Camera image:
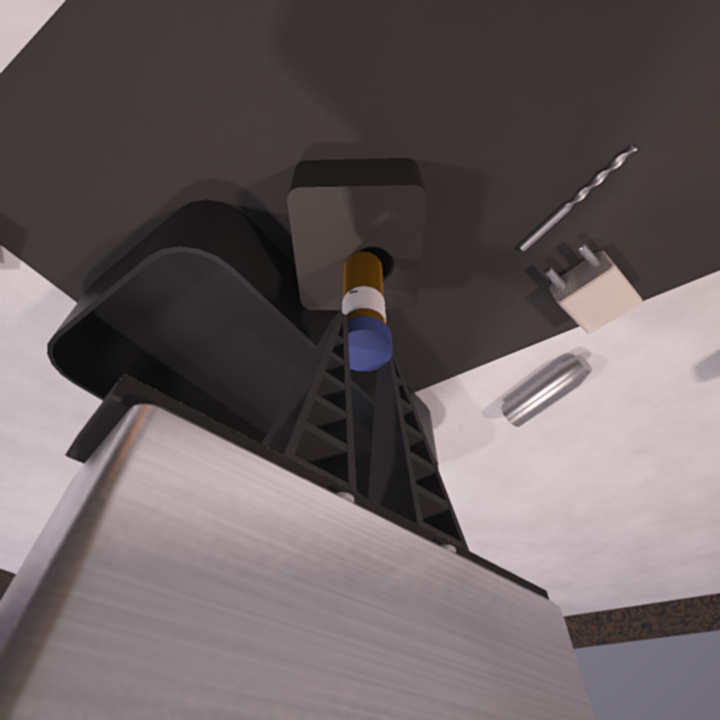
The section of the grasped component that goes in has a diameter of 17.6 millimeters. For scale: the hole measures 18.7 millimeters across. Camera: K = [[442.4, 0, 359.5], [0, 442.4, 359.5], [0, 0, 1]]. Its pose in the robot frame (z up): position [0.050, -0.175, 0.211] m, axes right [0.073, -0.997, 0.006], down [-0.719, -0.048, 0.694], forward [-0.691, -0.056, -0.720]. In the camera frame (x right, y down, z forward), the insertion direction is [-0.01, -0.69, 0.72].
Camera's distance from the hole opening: 21.2 cm

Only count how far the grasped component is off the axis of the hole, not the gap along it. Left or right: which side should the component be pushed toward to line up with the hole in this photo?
right

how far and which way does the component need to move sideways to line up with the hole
4.5 mm right
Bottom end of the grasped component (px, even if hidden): (362, 267)

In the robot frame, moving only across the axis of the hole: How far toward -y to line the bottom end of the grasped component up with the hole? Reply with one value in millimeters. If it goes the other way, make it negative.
4.4
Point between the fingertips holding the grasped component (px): (363, 334)
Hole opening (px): (372, 265)
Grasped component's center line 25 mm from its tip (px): (363, 299)
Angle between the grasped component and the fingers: 3°

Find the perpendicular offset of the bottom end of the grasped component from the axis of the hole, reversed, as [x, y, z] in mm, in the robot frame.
[1.1, -4.4, 0.0]

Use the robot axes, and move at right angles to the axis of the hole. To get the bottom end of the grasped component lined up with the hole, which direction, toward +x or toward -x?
+x
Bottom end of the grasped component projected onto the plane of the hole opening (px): (362, 267)

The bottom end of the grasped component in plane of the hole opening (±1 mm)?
Yes
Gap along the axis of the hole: 0.1 mm
